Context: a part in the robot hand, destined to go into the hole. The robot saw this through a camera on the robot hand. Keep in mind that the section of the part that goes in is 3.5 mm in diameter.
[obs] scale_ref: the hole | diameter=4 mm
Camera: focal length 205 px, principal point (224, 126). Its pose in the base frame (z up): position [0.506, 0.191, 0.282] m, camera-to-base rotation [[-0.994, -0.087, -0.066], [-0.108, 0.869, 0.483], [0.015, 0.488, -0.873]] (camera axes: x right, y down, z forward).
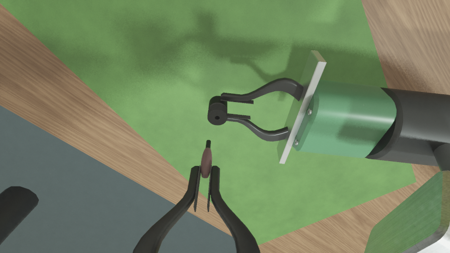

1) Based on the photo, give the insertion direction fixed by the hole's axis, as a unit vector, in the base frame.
[-0.01, -0.19, -0.98]
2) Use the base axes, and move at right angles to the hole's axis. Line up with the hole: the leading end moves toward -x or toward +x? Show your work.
Move to the right ≈ 5.1 mm, along [-1.00, 0.00, 0.01]
Move away from the viewer ≈ 0.0 mm, along [-0.01, 0.98, -0.19]
x: 5.1 × -1.0 + 0.0 × -0.01 = -5.1 mm
So: -x
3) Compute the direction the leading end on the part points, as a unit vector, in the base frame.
[-0.01, -0.25, -0.97]
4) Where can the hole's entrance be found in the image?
(217, 118)
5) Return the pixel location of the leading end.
(208, 141)
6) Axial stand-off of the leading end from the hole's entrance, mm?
28.8 mm
